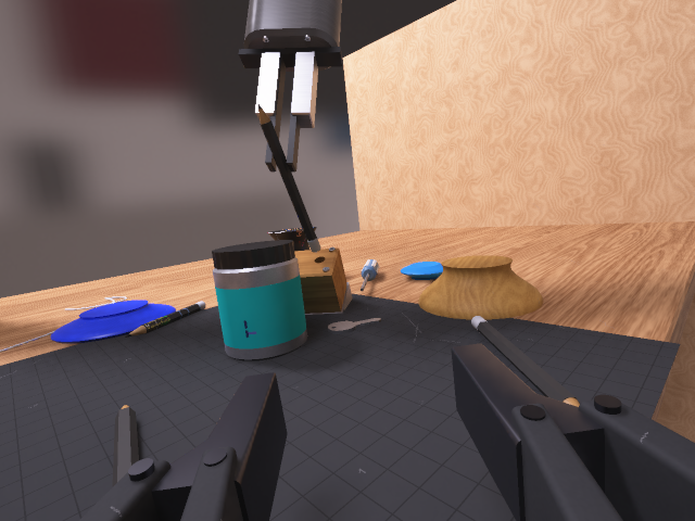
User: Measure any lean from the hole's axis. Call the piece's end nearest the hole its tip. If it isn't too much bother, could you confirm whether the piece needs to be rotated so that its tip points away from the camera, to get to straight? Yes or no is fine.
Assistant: Yes
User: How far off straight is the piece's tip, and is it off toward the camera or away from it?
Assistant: 2°, toward the camera
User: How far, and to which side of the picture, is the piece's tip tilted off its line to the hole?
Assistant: 6° to the right
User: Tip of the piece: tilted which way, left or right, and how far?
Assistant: 6° to the right
